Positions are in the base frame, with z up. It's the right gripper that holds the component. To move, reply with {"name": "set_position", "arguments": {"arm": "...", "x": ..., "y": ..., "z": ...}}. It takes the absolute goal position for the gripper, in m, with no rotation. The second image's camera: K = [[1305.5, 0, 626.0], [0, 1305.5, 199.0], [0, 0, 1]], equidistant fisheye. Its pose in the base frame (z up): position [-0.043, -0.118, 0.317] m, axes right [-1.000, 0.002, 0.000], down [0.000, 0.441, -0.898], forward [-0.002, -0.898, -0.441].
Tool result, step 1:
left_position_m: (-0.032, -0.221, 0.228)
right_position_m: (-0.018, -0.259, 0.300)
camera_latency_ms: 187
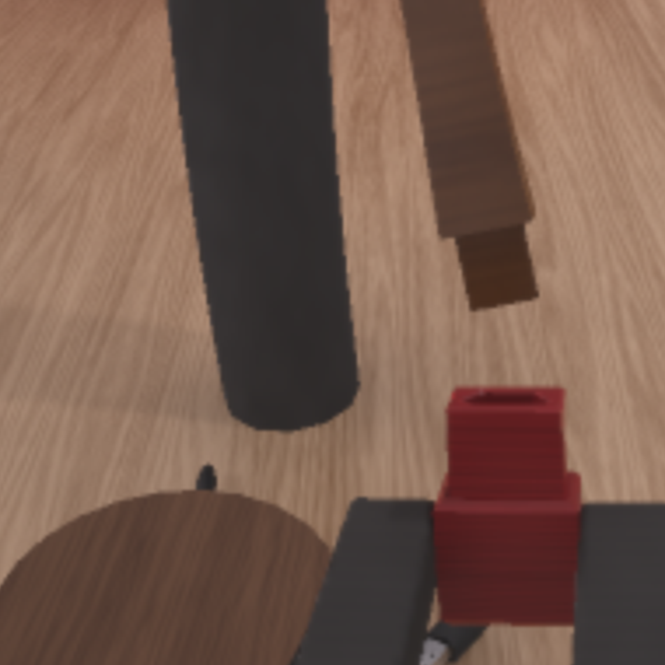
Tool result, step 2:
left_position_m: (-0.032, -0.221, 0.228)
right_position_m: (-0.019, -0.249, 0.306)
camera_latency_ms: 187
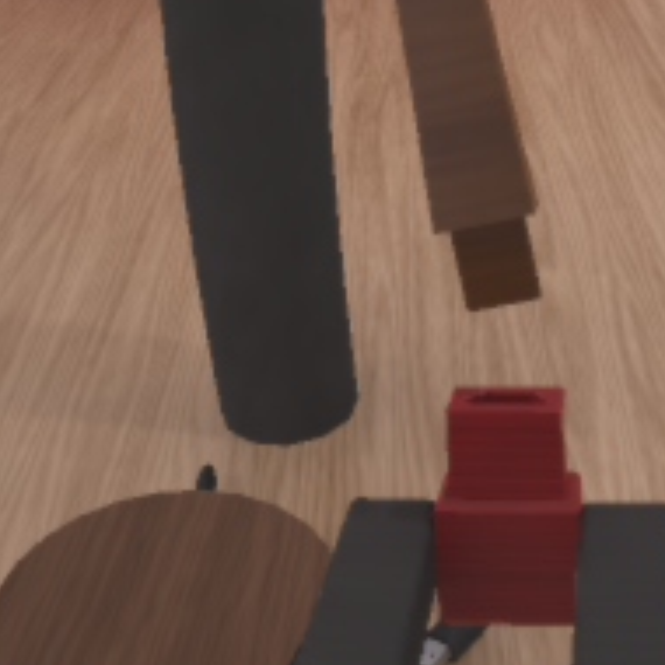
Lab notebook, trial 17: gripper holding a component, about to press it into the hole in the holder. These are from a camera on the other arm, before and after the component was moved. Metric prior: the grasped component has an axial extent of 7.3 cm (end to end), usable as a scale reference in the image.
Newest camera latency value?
187 ms
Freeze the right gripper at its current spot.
{"name": "set_position", "arguments": {"arm": "right", "x": -0.019, "y": -0.249, "z": 0.306}}
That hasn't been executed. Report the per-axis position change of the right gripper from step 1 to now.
(-0.001, 0.010, 0.006)
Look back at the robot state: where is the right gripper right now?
(-0.019, -0.249, 0.306)
